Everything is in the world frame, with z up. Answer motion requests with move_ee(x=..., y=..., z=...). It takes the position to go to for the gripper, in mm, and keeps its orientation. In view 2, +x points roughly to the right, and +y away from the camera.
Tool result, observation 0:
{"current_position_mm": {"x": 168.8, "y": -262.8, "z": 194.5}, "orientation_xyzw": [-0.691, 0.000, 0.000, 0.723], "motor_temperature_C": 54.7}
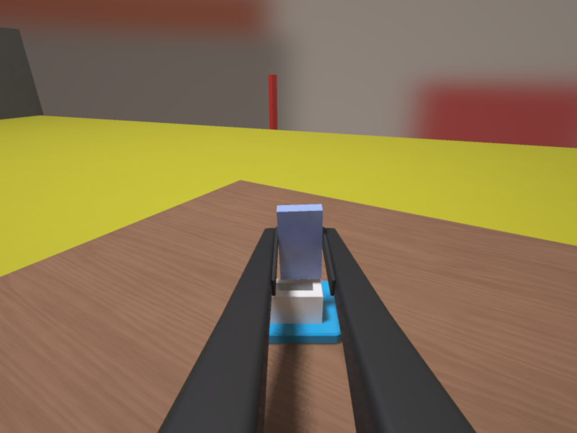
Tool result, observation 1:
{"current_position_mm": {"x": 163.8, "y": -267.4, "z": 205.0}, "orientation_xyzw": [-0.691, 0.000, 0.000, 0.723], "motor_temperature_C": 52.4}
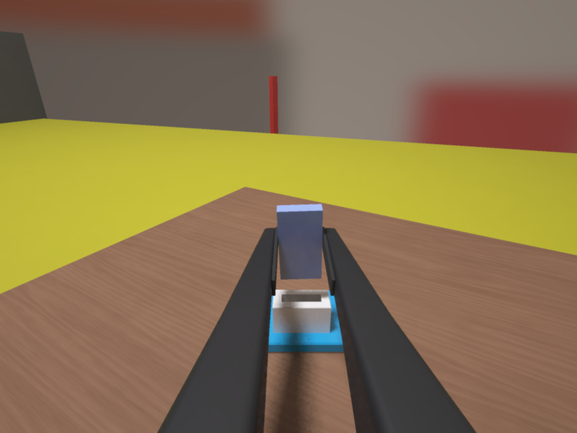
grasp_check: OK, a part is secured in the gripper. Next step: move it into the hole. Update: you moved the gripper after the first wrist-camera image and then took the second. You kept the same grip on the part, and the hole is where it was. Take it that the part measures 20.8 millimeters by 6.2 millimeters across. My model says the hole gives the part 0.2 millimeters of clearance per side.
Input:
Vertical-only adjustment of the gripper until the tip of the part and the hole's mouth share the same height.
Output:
move_ee(x=163.8, y=-267.4, z=191.4)
